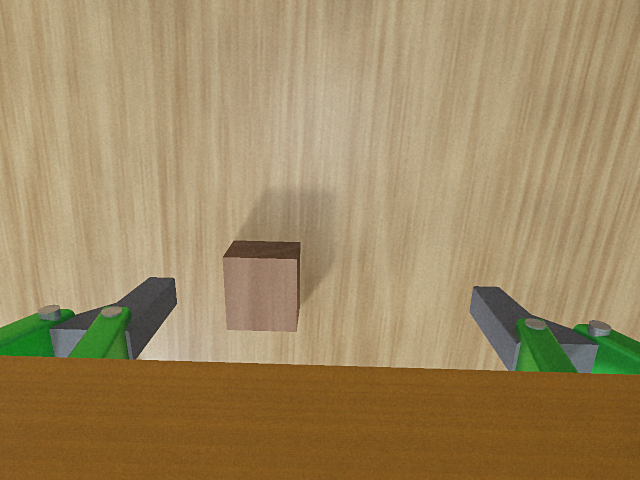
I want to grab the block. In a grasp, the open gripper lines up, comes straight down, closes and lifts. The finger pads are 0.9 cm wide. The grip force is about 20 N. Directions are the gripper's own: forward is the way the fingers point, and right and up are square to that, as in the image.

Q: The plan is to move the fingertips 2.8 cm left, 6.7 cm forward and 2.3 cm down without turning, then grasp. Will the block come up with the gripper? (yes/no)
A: yes

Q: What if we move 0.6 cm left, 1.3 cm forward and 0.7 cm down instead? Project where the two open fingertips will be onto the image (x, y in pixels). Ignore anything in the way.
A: (174, 291) and (439, 299)

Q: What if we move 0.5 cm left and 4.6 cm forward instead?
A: (202, 241) and (421, 247)
